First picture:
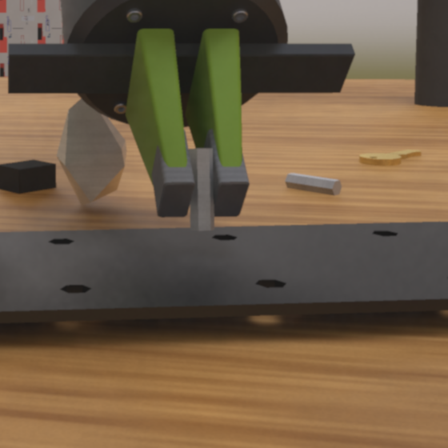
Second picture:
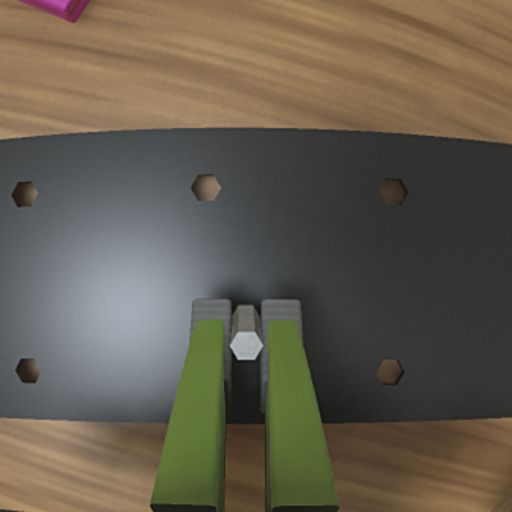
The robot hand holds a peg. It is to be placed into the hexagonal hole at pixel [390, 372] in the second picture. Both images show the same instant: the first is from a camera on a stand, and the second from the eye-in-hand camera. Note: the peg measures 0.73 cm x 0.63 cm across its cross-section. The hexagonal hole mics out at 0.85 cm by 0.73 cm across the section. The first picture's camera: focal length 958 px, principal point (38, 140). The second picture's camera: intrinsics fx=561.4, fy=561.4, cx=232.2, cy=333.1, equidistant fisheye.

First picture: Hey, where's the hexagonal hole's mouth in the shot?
(61, 241)
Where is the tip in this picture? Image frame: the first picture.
(202, 229)
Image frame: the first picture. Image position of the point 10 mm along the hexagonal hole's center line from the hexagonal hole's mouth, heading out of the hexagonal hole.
(61, 210)
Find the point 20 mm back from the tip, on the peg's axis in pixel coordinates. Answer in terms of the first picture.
(201, 162)
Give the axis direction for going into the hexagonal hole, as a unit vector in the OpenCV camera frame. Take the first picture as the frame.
[0.01, 0.99, 0.14]
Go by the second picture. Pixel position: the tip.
(245, 316)
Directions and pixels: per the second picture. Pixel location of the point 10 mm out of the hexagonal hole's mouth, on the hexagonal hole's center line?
(400, 379)
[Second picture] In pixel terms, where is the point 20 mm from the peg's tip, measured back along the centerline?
(246, 339)
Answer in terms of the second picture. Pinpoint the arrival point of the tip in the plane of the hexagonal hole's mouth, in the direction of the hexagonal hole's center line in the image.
(245, 314)
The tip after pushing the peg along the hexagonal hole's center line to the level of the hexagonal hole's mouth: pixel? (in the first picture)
(202, 251)
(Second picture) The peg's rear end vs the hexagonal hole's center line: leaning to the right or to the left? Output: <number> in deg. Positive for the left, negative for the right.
0
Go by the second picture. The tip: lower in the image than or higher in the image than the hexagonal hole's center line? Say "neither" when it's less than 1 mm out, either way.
higher
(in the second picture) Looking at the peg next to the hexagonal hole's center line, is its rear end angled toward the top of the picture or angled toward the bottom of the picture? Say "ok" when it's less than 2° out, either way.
down
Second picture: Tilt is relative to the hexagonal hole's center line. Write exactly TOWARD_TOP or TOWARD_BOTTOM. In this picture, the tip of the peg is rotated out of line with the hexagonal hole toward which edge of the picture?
TOWARD_TOP
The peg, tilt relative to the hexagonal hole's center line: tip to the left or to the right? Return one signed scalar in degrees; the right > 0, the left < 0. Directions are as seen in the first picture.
+1
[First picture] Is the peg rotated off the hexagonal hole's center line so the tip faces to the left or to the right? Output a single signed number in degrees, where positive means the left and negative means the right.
-1
